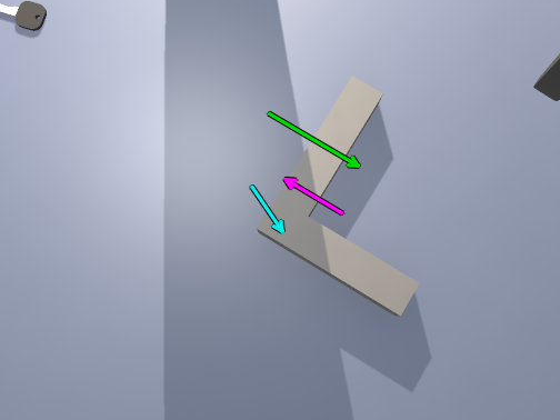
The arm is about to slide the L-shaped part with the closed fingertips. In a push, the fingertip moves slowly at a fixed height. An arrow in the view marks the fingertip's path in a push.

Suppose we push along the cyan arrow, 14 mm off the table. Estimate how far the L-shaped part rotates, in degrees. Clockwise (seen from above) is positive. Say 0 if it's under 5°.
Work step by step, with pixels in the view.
The push goes from (252, 186) to (282, 231).
In the view, it goes mostly down.
The center of mass is at (333, 204).
The push's line passes left of the center of mass.
Pushing down, left of the center of mass, turns it counterclockwise.
Answer: -14
